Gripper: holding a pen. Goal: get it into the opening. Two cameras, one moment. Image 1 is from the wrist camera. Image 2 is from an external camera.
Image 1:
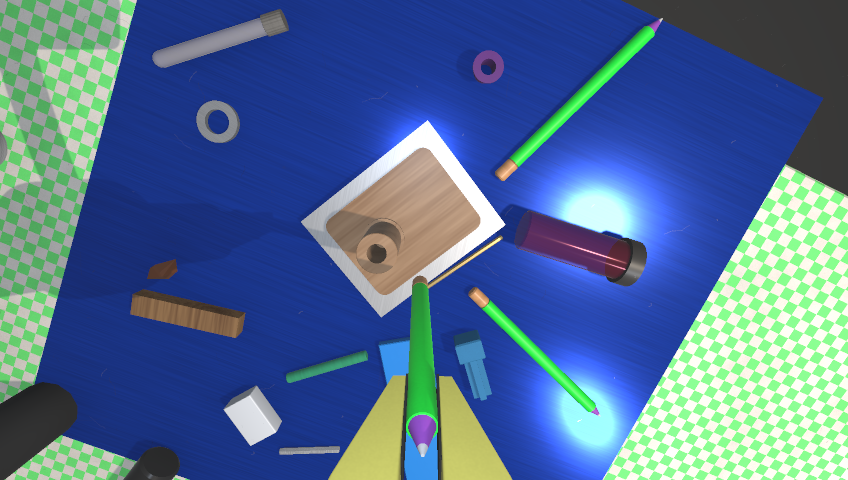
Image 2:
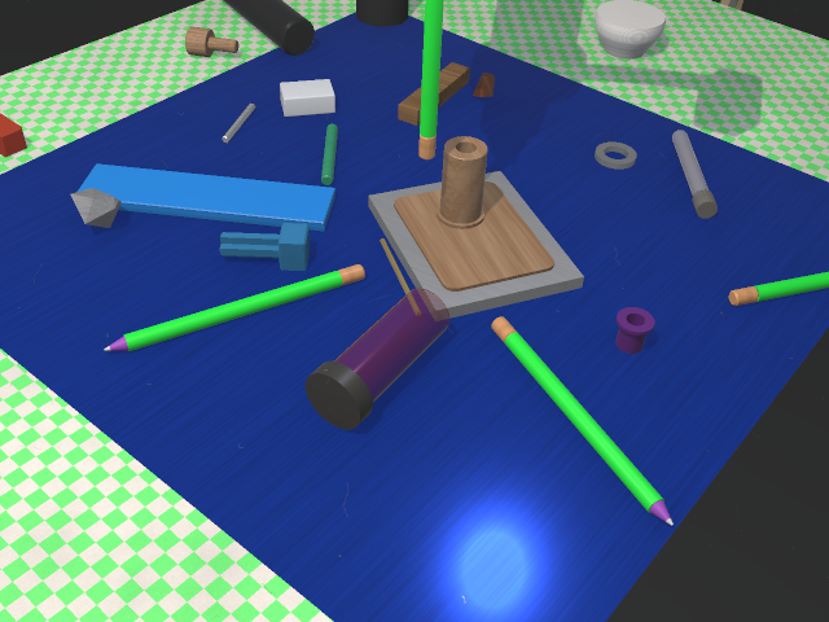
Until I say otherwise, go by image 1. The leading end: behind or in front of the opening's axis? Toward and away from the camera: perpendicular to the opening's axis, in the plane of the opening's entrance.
behind

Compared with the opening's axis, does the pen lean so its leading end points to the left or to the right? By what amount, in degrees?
0.5° left

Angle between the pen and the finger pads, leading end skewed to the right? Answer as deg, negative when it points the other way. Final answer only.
-1.0

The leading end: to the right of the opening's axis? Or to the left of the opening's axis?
right

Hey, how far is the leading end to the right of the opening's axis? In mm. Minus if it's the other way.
27
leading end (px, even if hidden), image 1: (420, 282)
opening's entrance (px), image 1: (376, 253)
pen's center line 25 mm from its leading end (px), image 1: (420, 297)
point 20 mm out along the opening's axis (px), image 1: (372, 262)
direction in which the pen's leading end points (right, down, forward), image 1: [-0.01, -0.19, 0.98]
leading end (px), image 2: (426, 156)
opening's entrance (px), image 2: (466, 147)
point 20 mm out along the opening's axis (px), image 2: (468, 115)
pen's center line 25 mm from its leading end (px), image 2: (428, 114)
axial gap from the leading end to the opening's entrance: 6 mm
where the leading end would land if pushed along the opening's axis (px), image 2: (426, 165)
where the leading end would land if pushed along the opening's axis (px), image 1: (420, 279)

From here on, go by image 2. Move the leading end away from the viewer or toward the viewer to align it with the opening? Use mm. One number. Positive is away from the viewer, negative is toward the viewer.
21

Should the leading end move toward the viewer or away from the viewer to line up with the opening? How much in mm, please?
21 mm away

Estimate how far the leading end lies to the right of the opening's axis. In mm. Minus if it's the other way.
-21

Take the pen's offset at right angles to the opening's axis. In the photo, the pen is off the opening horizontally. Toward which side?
The left side
